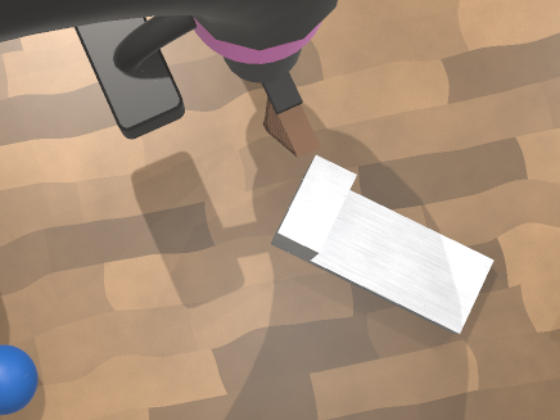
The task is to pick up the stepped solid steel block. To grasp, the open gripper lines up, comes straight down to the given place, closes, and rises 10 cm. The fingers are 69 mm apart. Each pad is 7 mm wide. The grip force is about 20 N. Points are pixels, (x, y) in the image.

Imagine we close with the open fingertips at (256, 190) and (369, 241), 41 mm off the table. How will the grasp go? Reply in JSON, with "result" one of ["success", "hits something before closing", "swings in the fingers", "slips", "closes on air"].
{"result": "success"}
